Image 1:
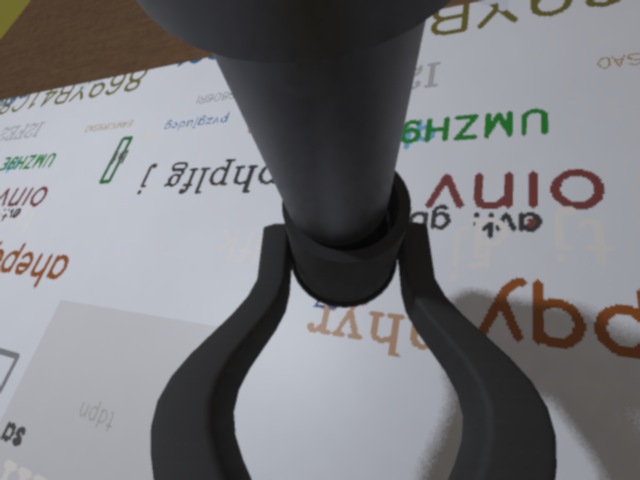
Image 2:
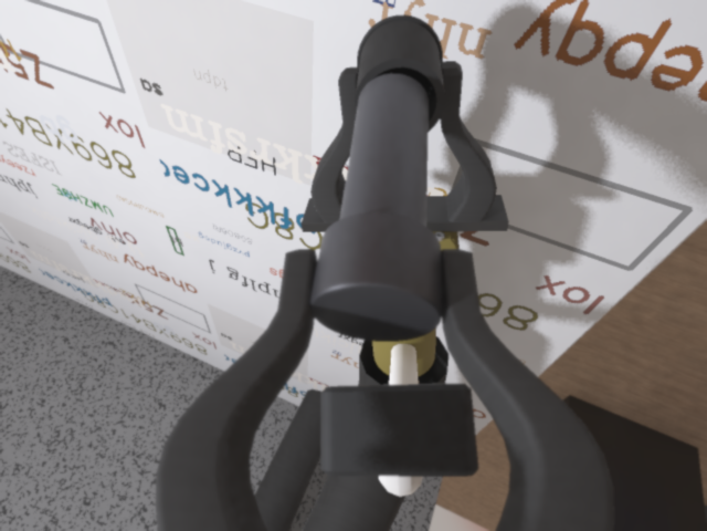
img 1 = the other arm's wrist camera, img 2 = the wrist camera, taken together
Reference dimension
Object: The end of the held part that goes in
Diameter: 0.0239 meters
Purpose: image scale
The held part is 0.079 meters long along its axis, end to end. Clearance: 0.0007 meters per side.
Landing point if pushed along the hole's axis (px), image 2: [393, 103]
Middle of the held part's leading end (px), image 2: [393, 106]
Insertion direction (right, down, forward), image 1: [0.04, 0.43, 0.90]
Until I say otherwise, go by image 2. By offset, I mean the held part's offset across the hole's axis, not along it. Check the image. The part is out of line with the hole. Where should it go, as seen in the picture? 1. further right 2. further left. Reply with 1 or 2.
1
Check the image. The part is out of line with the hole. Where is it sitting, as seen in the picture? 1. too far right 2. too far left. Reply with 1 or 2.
2
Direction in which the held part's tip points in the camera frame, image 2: [0.11, -0.84, 0.53]
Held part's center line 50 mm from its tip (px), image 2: [382, 221]
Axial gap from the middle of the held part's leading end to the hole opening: 2 mm
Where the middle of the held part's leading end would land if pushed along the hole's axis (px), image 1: [337, 200]
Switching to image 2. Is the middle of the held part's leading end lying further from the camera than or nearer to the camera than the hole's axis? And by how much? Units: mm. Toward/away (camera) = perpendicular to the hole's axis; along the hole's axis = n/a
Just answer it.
0 mm
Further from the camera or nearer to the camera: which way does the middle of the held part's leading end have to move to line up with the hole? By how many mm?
0 mm
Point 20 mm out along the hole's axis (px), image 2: [399, 136]
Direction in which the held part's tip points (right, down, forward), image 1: [0.09, 0.29, 0.95]
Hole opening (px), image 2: [399, 104]
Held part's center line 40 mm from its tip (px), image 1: [322, 76]
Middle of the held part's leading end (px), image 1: [337, 196]
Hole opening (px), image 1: [346, 202]
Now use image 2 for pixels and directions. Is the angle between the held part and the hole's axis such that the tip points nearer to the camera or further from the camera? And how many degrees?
Nearer, 8 degrees
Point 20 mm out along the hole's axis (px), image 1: [348, 148]
